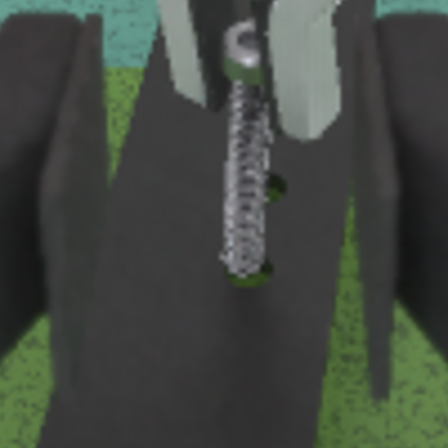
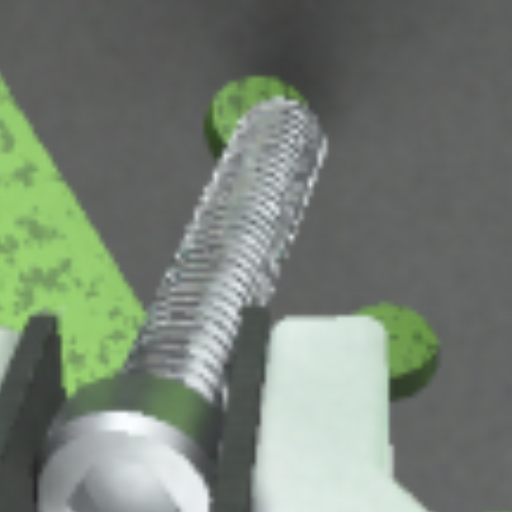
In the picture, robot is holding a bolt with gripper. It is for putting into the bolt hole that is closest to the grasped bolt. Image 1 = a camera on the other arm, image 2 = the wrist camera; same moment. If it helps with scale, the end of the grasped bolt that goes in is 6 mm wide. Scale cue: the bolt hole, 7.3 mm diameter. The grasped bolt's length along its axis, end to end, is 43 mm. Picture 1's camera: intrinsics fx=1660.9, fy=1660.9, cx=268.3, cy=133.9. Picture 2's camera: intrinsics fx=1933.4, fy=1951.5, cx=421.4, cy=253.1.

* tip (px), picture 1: [241, 262]
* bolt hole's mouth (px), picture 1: [248, 269]
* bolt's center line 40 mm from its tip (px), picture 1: [254, 58]
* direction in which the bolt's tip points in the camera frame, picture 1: [-0.05, 0.74, 0.67]
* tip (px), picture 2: [282, 137]
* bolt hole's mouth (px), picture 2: [259, 130]
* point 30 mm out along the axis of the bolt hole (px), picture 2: [194, 327]
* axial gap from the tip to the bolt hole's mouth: 0.4 mm
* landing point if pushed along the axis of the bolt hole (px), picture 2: [282, 135]
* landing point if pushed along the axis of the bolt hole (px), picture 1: [241, 264]
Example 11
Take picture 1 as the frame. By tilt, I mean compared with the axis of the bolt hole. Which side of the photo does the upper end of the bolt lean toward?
The right.
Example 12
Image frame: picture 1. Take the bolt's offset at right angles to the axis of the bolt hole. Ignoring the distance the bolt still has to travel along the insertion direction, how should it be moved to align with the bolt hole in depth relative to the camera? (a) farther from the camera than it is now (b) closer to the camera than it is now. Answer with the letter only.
b
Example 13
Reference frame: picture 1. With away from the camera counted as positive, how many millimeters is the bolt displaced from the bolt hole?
1.2 mm
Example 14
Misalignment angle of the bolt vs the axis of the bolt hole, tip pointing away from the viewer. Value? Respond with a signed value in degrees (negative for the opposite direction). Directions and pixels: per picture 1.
0
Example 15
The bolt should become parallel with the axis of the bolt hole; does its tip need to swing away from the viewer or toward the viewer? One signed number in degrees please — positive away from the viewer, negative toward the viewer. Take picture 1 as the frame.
0
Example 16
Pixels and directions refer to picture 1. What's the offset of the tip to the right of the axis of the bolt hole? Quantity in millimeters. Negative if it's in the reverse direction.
-1.0
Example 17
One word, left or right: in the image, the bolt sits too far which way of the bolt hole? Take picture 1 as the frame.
left
